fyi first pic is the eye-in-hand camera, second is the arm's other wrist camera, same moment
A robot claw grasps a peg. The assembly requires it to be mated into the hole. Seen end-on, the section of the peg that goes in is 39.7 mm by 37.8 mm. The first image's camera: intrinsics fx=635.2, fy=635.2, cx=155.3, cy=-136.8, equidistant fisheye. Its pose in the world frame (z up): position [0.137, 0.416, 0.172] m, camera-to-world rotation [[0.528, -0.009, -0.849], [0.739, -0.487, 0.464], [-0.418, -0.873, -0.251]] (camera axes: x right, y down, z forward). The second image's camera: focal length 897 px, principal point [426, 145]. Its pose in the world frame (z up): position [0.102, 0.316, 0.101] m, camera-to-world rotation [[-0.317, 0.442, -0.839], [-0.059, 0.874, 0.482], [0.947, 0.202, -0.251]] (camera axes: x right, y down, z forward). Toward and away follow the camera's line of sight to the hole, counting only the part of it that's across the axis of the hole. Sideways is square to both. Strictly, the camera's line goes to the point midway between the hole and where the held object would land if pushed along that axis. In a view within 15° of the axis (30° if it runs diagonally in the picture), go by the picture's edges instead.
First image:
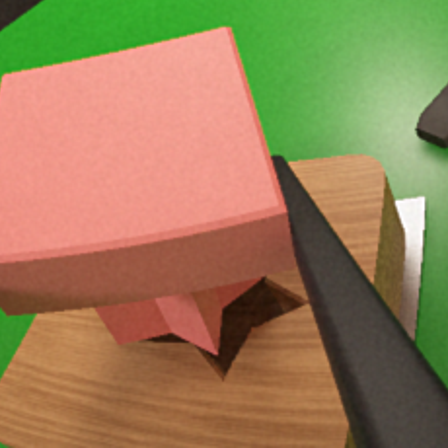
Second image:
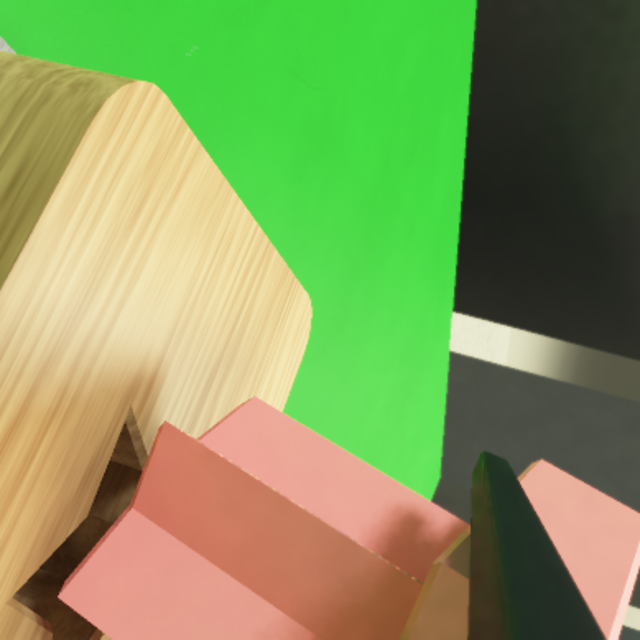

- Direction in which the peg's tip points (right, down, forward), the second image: [-0.86, -0.38, 0.34]
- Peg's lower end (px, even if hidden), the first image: [182, 296]
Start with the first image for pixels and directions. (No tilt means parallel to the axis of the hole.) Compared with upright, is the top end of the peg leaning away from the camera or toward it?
toward
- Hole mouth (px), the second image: [112, 555]
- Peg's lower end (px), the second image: [162, 507]
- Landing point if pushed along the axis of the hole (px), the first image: [190, 305]
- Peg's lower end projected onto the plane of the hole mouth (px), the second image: [133, 496]
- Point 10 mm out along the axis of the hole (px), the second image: [172, 577]
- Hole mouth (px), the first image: [221, 302]
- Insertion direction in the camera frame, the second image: [-0.95, -0.20, 0.25]
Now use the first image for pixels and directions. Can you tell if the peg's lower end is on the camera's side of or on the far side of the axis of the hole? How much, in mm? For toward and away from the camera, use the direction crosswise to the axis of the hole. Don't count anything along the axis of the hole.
Far side, 5.1 mm
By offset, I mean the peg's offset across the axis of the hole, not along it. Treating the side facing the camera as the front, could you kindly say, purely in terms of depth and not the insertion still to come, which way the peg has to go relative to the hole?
Toward the front
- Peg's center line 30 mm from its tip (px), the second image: [328, 620]
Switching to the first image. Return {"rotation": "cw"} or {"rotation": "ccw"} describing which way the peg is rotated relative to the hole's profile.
{"rotation": "ccw"}
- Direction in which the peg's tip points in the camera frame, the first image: [0.23, 0.91, 0.34]
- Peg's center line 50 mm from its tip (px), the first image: [133, 178]
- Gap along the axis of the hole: 5.0 mm
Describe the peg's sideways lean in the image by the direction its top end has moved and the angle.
Right, 8.3°
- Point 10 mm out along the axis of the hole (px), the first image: [206, 283]
